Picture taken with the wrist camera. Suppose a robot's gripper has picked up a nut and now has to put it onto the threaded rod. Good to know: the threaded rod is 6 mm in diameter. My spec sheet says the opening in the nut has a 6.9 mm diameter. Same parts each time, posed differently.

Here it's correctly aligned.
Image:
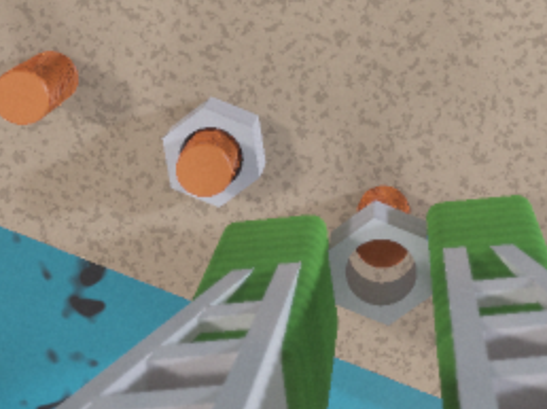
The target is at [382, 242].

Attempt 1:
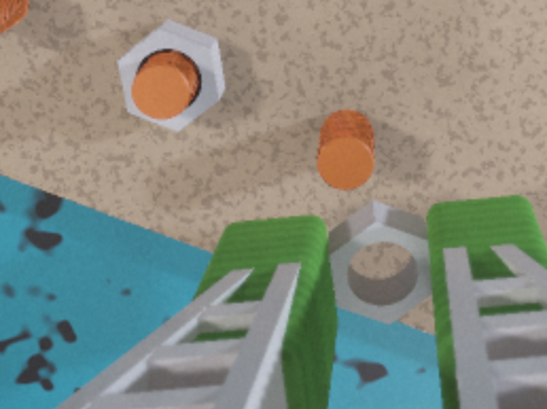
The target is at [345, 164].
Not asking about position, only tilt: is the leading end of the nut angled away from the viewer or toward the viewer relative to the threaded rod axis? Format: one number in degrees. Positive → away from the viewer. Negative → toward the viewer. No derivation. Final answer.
-3
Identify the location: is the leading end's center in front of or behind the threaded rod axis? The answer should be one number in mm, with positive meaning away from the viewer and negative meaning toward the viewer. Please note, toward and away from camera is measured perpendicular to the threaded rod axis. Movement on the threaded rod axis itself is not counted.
8.3

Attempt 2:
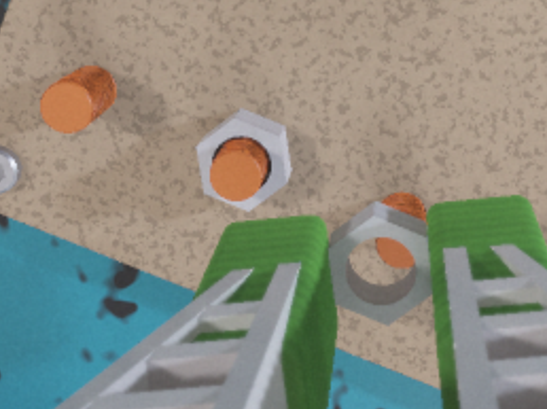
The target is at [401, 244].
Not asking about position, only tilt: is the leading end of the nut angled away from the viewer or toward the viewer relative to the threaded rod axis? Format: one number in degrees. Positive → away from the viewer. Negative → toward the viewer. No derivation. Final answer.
2
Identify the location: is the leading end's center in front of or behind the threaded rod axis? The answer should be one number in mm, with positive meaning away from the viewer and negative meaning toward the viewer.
-2.5

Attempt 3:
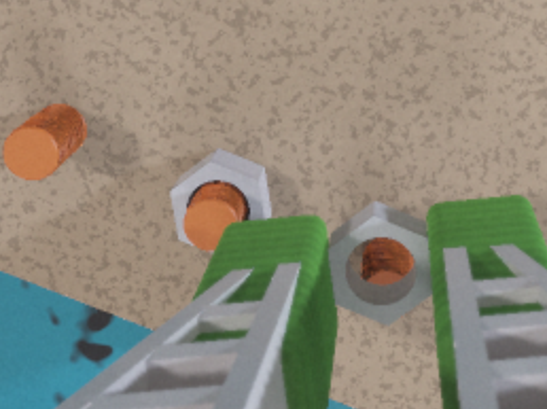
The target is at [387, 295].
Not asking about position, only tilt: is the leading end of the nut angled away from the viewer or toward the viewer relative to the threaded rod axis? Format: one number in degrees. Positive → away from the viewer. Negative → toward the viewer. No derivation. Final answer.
3
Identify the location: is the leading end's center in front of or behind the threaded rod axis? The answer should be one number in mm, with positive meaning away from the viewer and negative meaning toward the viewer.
-5.8
